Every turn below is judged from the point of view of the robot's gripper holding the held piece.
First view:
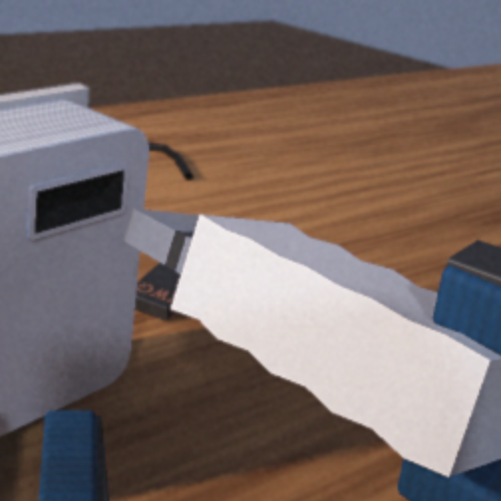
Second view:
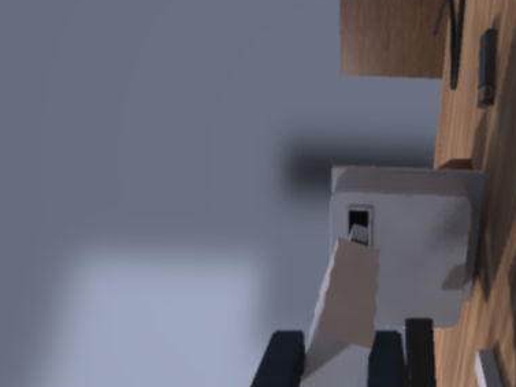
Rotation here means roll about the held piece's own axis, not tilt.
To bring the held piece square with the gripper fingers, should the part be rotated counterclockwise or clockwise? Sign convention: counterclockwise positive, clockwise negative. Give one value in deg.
19
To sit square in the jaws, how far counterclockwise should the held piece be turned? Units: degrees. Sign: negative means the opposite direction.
19
